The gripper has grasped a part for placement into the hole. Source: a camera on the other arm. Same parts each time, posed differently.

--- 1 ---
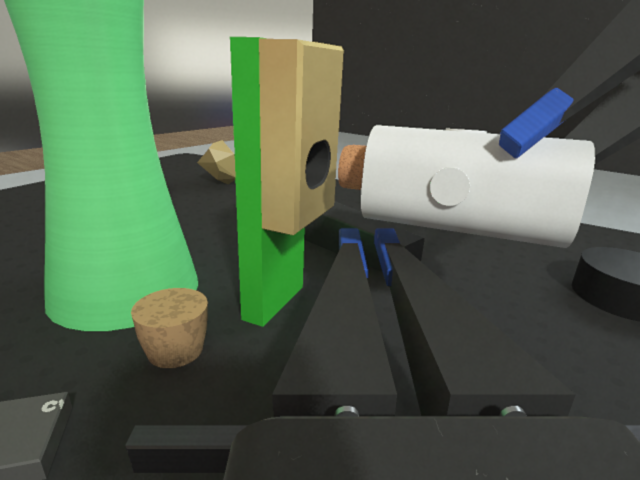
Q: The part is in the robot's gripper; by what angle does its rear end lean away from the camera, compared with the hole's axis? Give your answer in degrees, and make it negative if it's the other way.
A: 3
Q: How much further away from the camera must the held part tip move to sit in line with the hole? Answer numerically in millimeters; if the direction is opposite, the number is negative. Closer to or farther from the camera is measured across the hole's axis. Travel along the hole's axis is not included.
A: -4
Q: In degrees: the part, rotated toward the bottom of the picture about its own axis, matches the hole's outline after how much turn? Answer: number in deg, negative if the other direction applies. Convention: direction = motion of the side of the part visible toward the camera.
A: 7
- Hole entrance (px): (318, 164)

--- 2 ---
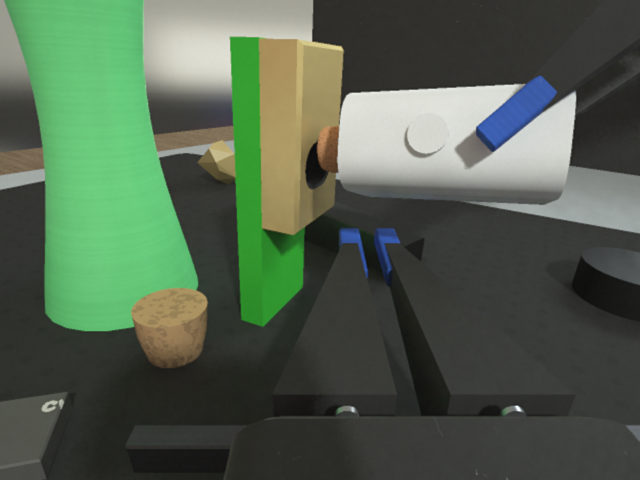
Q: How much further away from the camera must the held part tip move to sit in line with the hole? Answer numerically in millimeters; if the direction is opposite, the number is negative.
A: 2
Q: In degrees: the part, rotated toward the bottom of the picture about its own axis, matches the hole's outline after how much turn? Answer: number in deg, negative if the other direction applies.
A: 19
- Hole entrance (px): (318, 164)

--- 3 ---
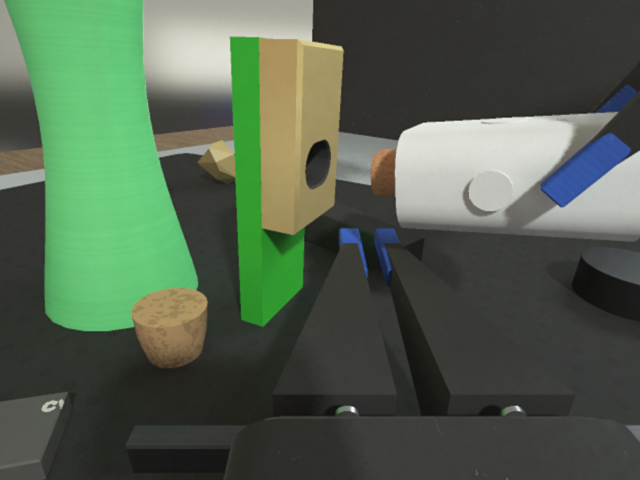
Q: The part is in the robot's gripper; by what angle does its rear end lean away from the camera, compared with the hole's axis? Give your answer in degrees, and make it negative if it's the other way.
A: -4
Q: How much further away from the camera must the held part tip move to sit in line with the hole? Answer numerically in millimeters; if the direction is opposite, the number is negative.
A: -3
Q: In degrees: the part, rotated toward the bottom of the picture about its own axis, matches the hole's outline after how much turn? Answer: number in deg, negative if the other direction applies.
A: 0
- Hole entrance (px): (318, 164)

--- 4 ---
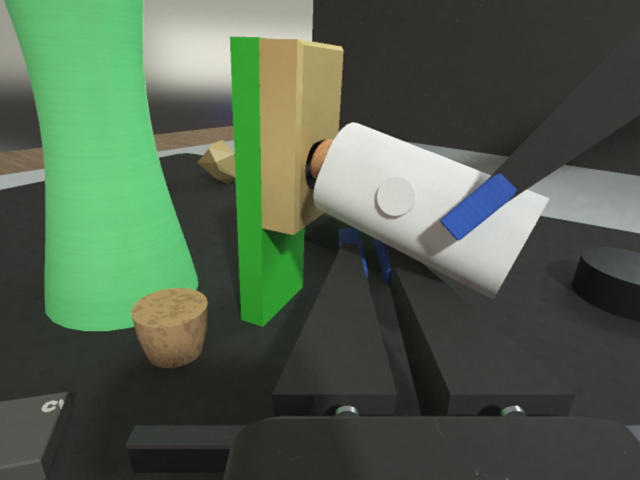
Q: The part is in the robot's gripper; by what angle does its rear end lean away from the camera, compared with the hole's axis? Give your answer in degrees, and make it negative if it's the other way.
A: -7
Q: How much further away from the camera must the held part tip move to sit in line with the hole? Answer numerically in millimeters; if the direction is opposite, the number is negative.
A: -1
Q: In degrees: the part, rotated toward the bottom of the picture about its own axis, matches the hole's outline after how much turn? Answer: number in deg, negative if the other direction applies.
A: 18
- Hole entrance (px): (318, 164)

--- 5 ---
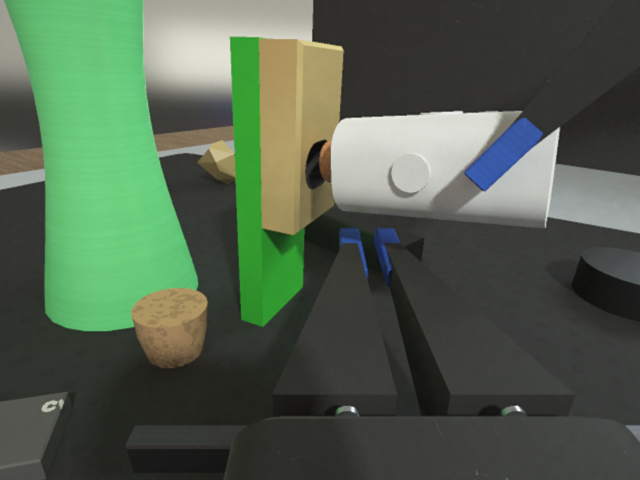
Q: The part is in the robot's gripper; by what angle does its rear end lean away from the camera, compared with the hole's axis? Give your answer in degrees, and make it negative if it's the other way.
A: -8
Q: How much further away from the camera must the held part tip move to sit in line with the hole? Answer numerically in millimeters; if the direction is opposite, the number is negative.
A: -5
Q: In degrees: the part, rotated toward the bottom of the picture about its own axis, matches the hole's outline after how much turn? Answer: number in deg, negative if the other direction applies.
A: 4
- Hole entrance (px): (318, 164)

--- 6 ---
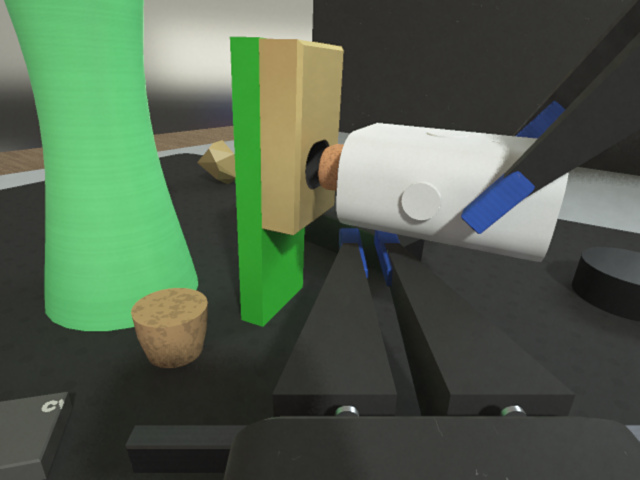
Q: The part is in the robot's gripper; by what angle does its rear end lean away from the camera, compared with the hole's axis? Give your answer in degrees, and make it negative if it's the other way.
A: 0
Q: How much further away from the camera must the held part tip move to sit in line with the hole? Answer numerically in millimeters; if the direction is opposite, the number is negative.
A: 0
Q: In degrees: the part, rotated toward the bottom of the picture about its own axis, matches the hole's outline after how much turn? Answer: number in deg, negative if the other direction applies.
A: 0
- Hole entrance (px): (318, 164)

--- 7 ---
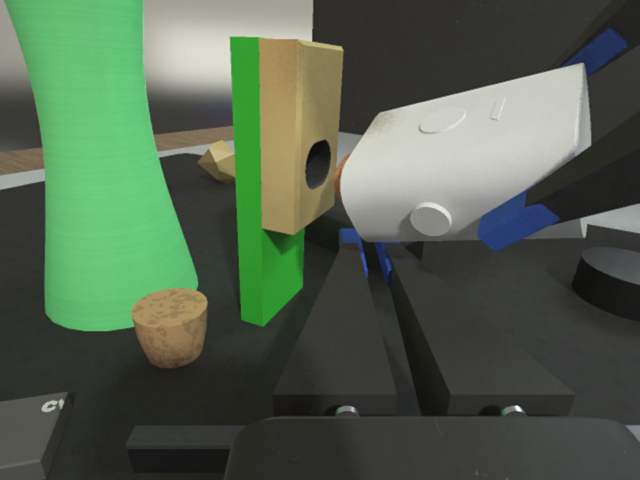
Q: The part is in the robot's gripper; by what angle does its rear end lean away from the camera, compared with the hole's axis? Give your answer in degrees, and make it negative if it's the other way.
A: -16
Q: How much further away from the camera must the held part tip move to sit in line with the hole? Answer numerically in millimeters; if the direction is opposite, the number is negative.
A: -1
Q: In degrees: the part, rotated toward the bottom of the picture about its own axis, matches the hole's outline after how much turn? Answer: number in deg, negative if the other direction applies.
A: -25
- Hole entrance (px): (318, 164)

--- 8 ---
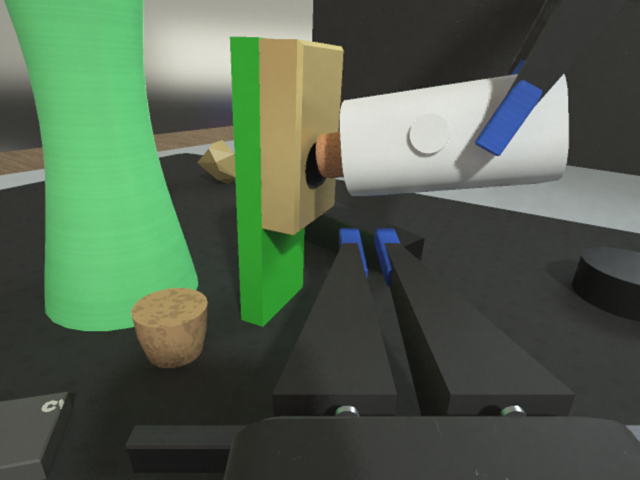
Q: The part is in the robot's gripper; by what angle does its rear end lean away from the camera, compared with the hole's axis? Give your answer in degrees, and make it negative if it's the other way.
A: 5
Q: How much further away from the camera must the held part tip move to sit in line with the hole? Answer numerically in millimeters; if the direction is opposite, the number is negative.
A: 1
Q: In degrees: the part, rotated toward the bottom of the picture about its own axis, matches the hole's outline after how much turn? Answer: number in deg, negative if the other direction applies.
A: 15
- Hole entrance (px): (318, 164)
